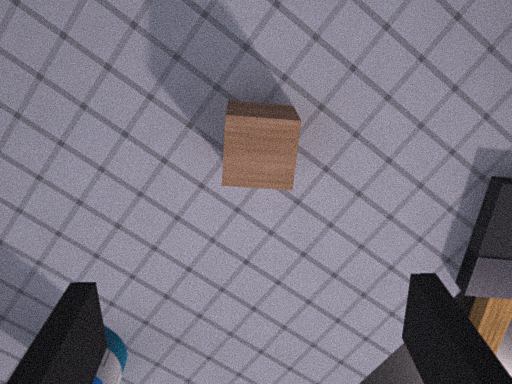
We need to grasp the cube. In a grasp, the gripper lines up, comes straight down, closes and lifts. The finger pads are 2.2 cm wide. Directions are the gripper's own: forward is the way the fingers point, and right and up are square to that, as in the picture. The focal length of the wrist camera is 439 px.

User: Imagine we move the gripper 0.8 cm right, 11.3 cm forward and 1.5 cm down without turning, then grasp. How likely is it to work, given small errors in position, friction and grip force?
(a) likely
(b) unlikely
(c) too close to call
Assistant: b
